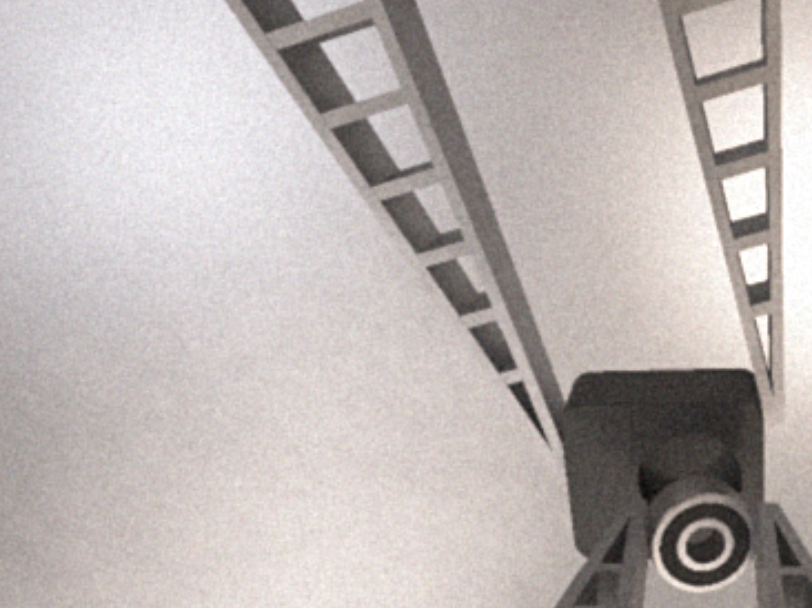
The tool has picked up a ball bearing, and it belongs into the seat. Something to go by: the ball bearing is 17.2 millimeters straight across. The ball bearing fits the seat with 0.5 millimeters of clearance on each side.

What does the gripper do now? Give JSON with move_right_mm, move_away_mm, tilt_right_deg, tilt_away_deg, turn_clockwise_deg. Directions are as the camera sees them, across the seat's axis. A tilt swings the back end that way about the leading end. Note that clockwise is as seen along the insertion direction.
{"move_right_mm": -1.1, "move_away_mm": -2.2, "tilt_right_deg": -13, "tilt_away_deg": 4, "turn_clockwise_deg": 0}
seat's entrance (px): (690, 481)
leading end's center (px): (695, 525)
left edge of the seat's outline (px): (637, 479)
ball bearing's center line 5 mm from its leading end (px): (701, 538)
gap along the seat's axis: 11.5 mm
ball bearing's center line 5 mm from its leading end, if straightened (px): (694, 540)
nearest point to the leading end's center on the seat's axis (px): (688, 512)
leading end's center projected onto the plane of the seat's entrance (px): (696, 492)
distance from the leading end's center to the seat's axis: 2.5 mm
